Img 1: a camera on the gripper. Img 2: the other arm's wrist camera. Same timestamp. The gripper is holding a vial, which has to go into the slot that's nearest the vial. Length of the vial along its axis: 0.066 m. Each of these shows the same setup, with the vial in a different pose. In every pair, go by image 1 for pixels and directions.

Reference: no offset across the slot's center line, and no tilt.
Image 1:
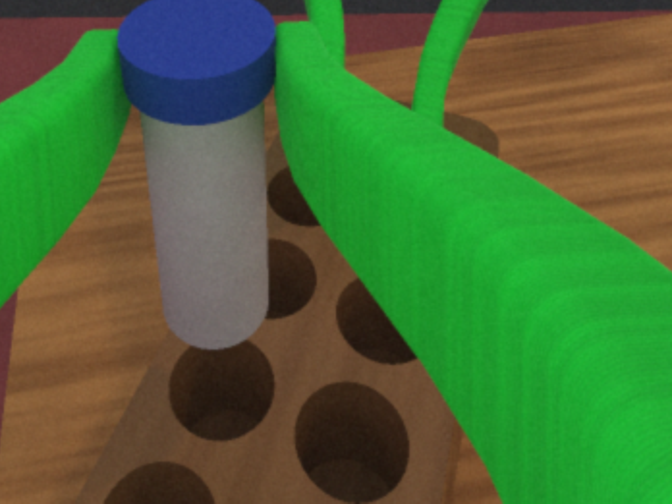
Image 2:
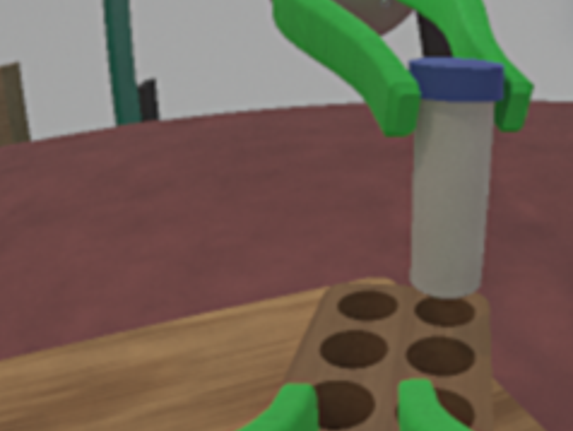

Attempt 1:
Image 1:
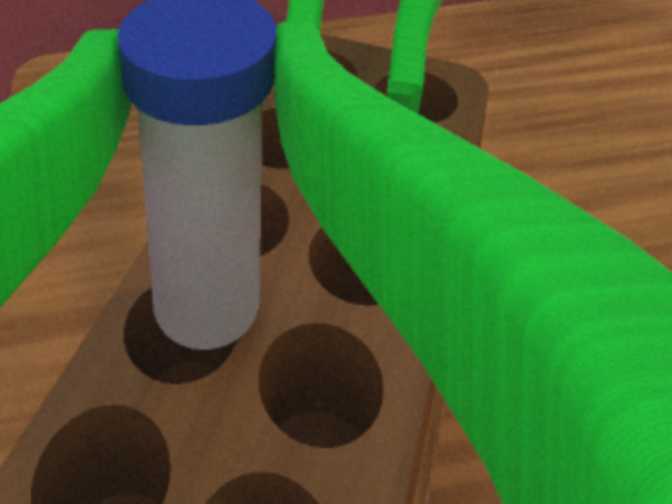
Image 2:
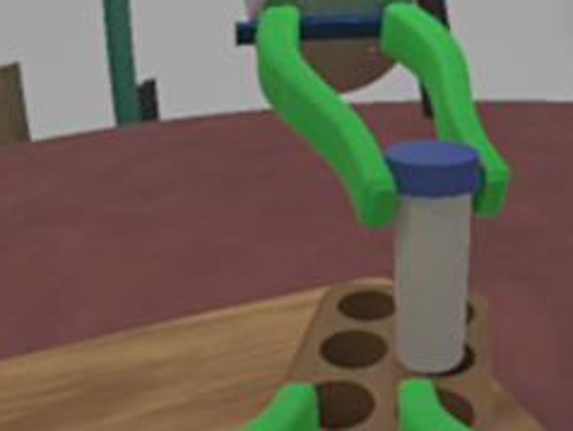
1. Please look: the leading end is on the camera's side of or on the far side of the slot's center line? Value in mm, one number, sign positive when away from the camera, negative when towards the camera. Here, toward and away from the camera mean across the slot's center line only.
+2
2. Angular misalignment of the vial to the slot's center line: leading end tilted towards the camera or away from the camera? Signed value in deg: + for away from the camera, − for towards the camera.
0

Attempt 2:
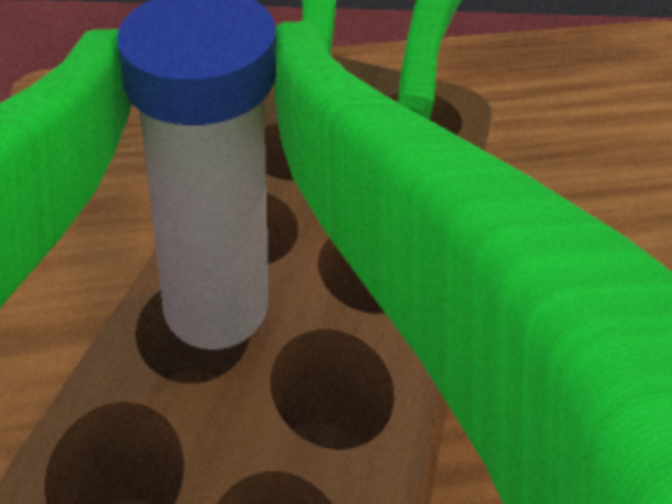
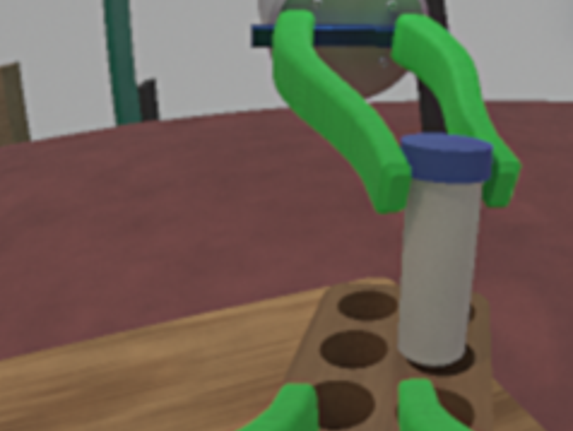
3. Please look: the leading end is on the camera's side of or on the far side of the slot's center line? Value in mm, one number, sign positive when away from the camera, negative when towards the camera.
+2
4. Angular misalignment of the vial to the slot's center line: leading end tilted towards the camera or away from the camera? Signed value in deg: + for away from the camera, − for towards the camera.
+3

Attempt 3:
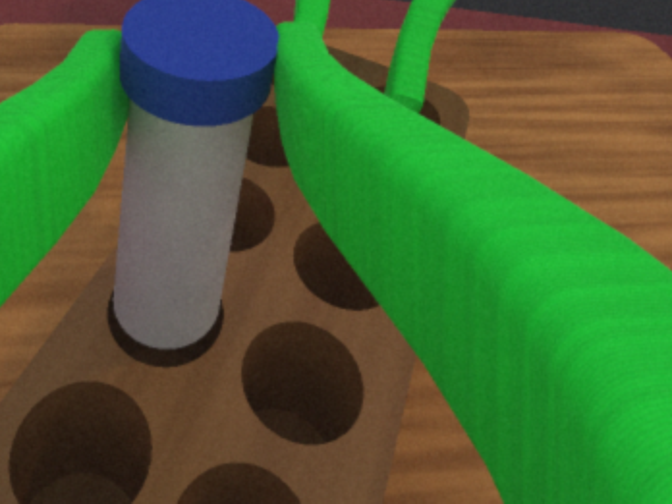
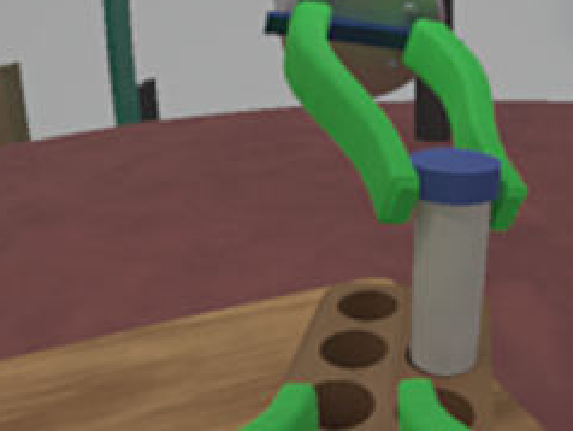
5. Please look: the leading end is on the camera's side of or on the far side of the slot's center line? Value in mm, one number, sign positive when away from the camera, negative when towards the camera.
+2
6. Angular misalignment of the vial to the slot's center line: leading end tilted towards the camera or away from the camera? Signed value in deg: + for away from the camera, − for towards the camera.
0
